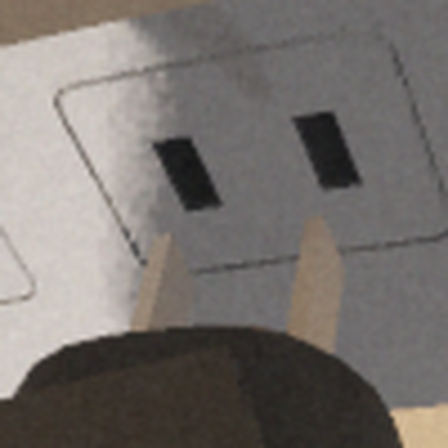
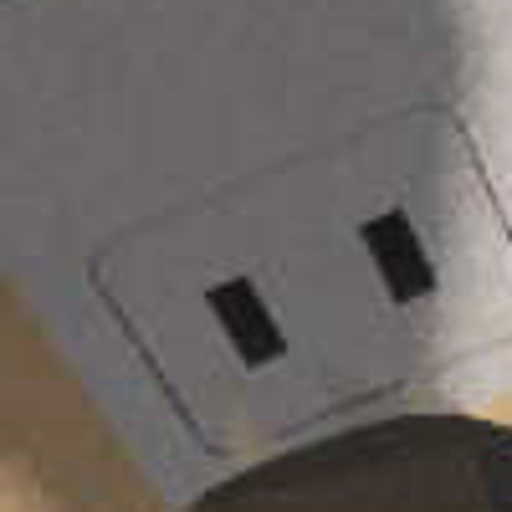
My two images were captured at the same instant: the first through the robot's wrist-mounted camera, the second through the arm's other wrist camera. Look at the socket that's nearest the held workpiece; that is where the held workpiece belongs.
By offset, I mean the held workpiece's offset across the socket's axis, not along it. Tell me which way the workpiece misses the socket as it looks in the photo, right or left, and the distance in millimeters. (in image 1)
Right, 1 millimeter
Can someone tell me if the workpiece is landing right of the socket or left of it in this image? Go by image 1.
It's landing right of it.
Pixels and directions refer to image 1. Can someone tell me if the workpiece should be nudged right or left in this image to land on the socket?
It should be nudged left.
